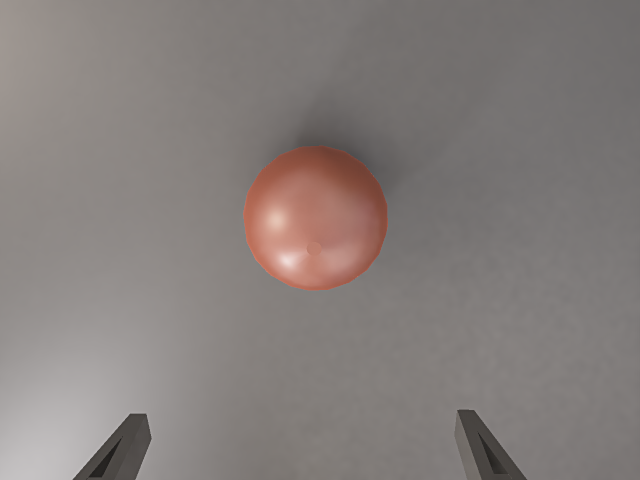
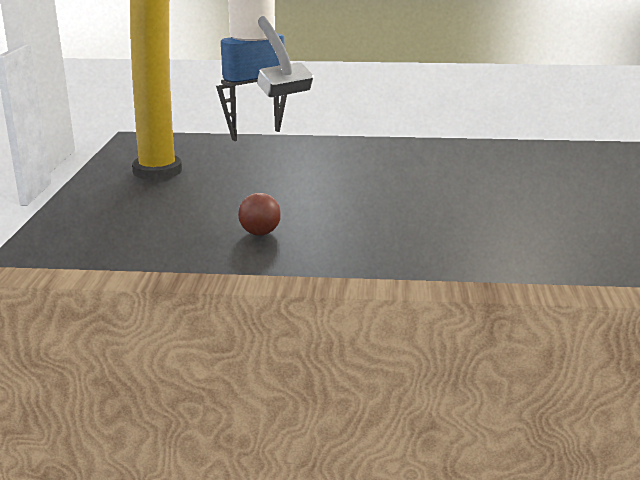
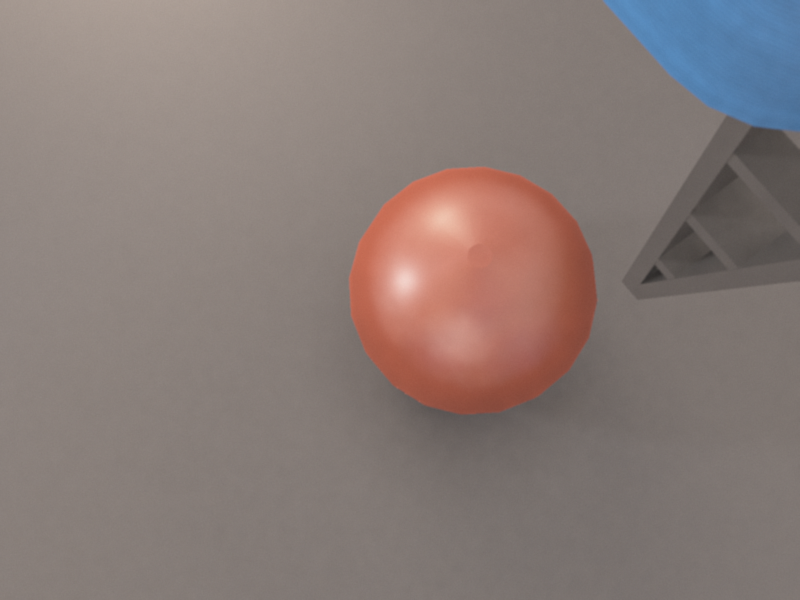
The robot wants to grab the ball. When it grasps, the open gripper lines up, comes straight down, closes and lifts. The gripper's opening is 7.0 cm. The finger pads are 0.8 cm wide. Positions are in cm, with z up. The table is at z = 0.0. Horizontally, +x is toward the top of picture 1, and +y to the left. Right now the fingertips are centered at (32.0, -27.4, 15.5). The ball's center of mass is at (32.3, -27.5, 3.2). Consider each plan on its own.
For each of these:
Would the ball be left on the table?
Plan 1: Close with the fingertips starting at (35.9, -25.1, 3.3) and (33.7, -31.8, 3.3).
Yes
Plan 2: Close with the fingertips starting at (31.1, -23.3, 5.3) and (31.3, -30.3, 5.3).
Yes
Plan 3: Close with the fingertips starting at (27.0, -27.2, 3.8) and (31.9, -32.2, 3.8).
Yes
